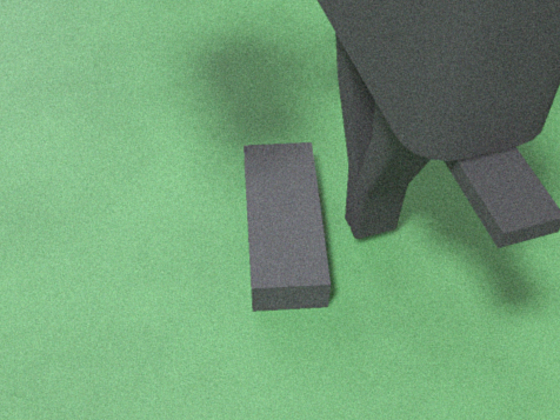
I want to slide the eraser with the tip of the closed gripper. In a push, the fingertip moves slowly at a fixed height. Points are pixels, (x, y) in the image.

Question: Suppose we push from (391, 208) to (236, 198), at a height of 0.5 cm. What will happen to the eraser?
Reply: It slides, and turns counterclockwise by about 50° (seen from above).
